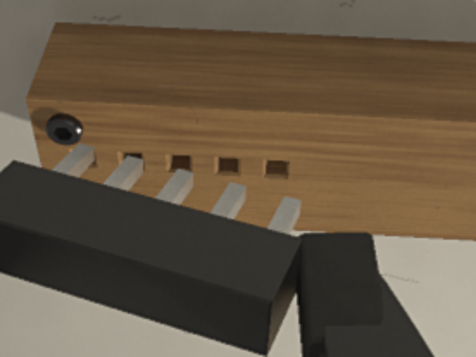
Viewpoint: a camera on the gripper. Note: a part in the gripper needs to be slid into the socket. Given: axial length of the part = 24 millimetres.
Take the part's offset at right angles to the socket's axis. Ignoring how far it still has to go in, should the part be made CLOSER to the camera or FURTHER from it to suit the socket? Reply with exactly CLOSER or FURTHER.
FURTHER
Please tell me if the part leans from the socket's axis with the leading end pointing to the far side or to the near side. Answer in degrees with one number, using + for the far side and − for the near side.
9
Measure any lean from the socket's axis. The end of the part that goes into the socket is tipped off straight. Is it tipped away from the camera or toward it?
away
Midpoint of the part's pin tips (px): (185, 177)
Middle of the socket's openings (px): (179, 164)
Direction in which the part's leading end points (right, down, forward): [0.35, -0.50, 0.79]
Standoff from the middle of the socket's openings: 13.6 mm
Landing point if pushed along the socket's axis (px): (195, 114)
